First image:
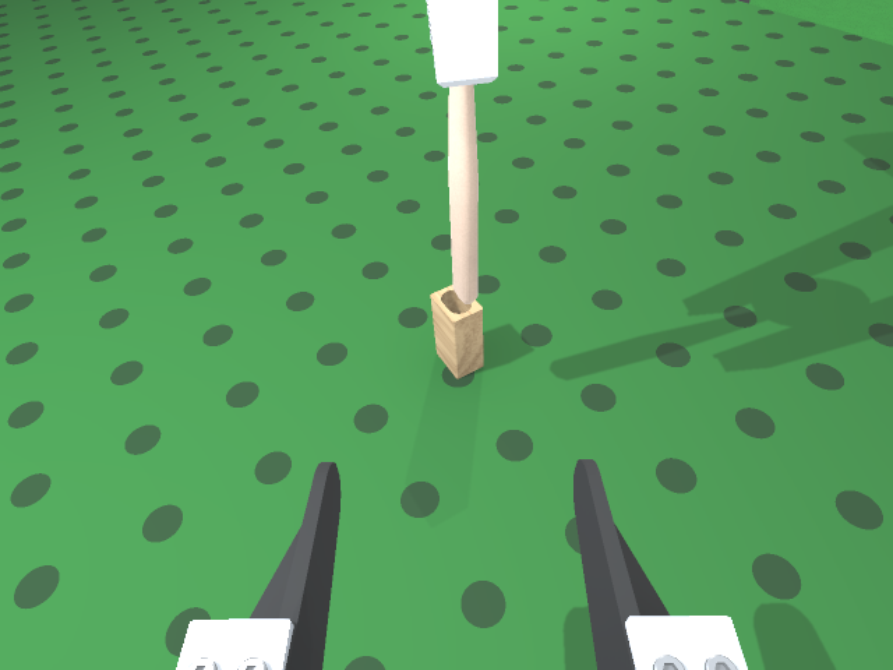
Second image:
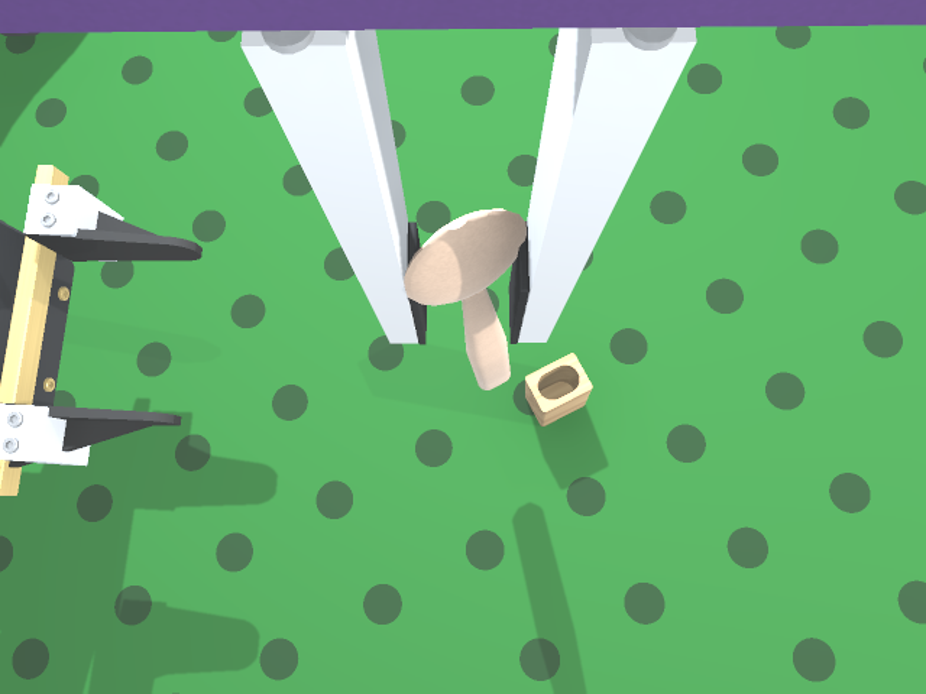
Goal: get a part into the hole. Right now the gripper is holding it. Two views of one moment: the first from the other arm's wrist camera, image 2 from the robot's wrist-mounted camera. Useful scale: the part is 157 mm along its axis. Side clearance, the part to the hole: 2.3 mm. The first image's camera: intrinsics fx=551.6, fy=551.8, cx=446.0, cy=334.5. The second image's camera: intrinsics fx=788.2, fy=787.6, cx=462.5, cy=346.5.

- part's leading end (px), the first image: [465, 298]
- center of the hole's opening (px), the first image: [456, 301]
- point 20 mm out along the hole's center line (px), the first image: [454, 269]
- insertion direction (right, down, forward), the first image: [0.06, 0.68, 0.73]
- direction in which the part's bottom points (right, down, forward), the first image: [0.04, 0.68, 0.73]
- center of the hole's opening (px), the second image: [558, 382]
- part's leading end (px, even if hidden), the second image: [494, 379]
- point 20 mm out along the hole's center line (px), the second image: [560, 372]
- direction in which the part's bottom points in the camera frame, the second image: [0.08, 0.21, 0.97]
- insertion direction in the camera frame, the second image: [0.08, 0.23, 0.97]
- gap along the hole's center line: 25 mm
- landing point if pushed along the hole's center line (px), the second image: [496, 391]
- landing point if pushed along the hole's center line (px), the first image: [467, 339]
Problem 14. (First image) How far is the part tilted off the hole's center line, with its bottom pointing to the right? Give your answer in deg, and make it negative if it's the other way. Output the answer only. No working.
-1.1
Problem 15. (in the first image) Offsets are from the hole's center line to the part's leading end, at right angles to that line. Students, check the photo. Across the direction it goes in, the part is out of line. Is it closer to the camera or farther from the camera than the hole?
Closer
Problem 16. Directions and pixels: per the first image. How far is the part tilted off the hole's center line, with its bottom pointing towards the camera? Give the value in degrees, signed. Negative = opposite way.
-0.1
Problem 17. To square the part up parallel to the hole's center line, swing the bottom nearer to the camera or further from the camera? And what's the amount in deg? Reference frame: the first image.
nearer, 0.1 degrees
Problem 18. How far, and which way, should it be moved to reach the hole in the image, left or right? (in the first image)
4 mm left
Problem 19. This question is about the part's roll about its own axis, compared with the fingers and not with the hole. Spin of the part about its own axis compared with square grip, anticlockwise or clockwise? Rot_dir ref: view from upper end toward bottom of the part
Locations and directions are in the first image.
anticlockwise
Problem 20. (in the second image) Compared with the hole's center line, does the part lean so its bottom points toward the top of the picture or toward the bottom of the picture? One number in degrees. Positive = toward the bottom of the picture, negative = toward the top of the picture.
-1.1
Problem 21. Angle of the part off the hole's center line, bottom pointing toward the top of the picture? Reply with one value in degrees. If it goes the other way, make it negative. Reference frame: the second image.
1.1
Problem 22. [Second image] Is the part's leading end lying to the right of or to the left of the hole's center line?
left
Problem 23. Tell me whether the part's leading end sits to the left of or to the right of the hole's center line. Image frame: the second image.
left
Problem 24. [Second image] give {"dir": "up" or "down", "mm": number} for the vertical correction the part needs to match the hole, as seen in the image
{"dir": "up", "mm": 3}
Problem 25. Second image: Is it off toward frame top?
No
